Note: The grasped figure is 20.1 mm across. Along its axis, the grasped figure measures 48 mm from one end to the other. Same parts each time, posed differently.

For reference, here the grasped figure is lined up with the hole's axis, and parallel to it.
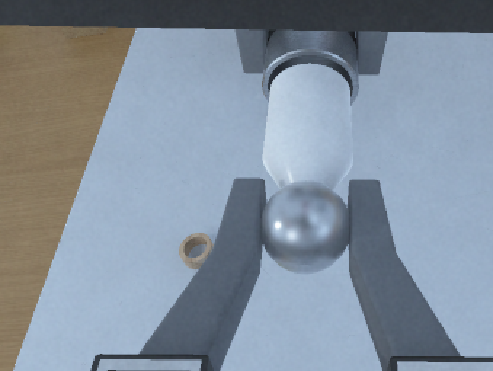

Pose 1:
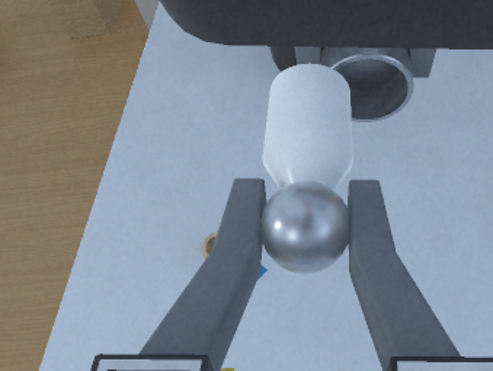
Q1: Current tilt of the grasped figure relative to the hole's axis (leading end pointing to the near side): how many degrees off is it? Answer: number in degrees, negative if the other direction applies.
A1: 0
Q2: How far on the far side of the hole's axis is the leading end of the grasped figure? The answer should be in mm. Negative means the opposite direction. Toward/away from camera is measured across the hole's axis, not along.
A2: -4.8
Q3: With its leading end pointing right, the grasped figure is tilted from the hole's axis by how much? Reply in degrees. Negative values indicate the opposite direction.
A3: 0
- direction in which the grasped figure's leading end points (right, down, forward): [0.00, -0.70, 0.71]

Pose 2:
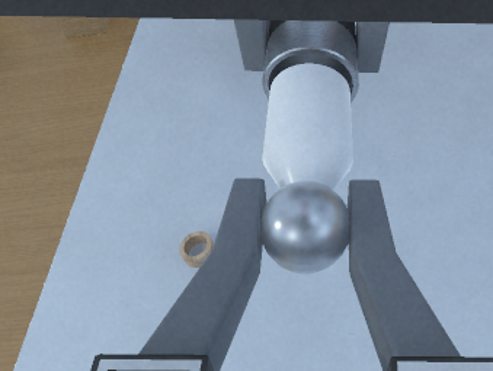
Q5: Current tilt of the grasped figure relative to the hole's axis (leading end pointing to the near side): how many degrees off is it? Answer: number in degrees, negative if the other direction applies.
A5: 0
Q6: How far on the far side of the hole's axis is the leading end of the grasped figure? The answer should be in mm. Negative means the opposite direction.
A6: -0.2
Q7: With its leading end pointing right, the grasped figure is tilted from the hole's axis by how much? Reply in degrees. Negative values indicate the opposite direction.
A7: 0
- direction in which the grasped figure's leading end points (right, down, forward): [0.00, -0.70, 0.71]

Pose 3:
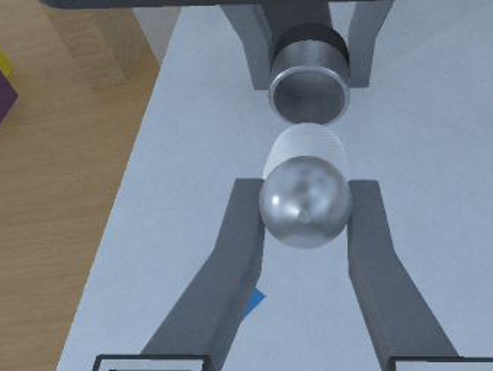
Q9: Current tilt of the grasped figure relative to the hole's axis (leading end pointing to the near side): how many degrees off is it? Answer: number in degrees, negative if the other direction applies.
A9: -33
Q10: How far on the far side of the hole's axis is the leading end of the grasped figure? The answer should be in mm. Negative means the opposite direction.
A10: 1.8
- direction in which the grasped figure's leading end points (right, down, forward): [-0.03, -0.12, 0.99]

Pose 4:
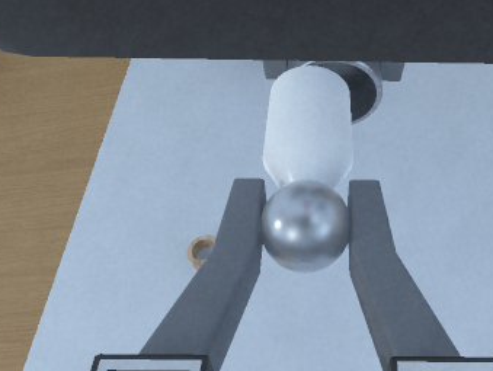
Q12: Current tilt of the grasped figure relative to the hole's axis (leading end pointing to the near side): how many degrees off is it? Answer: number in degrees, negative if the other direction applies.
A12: -2
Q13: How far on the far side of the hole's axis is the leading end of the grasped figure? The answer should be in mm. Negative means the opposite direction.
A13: -0.1
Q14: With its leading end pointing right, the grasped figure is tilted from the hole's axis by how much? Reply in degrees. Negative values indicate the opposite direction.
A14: 0
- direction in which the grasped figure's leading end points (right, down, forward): [0.00, -0.68, 0.73]
